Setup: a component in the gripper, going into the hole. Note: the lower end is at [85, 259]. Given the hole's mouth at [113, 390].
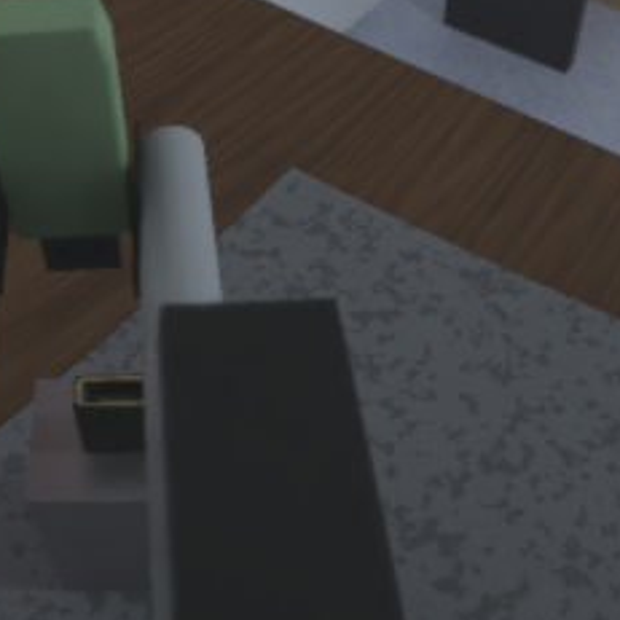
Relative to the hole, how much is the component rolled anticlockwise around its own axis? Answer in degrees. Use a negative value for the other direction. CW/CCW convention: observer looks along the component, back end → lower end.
2
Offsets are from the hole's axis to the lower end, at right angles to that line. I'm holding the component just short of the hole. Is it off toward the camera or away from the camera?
It's off toward the camera.
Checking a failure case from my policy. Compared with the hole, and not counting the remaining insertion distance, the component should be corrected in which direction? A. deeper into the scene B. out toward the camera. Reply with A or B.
A
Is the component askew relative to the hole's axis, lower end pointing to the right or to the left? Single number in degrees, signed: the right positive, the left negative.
1
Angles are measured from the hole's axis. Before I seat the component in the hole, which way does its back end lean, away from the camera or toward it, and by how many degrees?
Toward the camera, by 5 degrees.
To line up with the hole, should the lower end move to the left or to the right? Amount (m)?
0.001 m right
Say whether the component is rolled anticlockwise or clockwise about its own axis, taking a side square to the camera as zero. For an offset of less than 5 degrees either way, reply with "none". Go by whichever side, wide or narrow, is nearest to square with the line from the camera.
clockwise
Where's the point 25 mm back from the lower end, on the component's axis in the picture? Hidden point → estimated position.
[63, 158]
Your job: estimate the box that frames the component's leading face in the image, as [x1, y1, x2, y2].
[47, 245, 122, 272]
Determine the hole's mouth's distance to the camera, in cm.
18.9 cm
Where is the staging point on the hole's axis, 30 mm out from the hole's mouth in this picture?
[96, 301]
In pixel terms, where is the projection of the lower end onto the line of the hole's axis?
[86, 246]
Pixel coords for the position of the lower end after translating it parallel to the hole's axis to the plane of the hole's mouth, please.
[112, 402]
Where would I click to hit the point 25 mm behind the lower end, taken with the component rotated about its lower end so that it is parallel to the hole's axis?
[65, 147]
